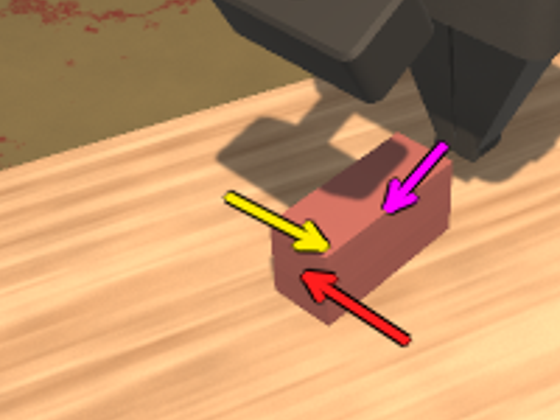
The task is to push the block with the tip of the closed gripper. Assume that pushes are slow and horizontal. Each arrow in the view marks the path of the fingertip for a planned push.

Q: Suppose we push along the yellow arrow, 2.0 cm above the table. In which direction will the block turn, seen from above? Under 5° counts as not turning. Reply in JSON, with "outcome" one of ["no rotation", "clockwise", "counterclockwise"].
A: {"outcome": "counterclockwise"}
